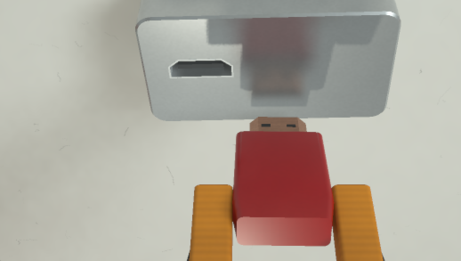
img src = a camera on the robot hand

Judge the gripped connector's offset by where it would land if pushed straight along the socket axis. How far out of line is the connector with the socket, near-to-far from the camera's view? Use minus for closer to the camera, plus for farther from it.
+14.3 mm

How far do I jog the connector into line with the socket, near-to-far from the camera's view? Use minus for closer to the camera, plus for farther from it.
-14.3 mm

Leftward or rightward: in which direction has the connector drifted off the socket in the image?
Rightward

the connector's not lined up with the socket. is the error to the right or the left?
to the right

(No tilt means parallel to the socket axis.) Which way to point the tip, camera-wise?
Toward the camera.

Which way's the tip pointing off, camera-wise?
Away from the camera.
